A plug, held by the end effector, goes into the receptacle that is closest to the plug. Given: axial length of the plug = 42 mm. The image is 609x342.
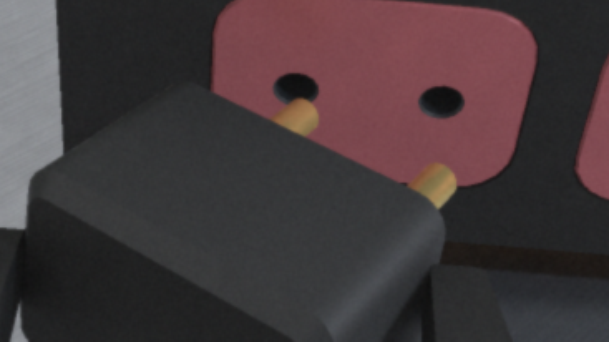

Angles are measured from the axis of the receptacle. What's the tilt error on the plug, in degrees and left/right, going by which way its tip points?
29° right
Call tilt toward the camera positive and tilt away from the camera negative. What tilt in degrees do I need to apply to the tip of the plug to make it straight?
+18°
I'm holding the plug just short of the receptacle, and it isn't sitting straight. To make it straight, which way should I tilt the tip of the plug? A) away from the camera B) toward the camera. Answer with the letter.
B
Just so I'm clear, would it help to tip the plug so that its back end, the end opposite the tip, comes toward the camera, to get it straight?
No
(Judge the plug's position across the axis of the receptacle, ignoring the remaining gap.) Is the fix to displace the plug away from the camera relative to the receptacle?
Yes
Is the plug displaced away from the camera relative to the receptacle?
No
